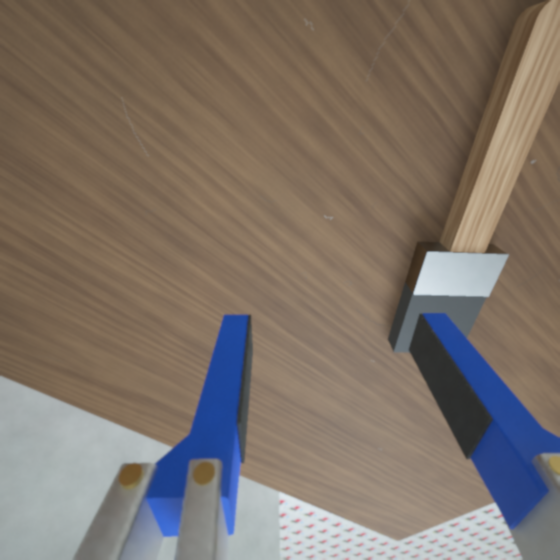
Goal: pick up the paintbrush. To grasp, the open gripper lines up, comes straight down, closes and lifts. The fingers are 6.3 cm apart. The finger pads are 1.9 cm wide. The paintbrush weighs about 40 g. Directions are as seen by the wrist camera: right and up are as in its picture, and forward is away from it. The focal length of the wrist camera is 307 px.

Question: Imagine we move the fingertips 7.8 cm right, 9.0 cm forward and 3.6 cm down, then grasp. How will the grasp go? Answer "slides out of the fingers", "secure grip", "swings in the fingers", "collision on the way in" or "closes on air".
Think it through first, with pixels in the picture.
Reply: Open fingertips: (379, 363) and (470, 362)
Their height above the table: 0.5 cm
Way in: clear.
Between the pads: nothing. They close 0.6 cm to the side of it.
Answer: closes on air

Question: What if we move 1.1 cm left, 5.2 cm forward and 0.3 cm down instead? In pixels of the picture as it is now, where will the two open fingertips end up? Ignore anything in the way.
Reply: (241, 323) and (353, 322)

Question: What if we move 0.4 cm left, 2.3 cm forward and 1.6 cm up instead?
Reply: (247, 290) and (382, 289)
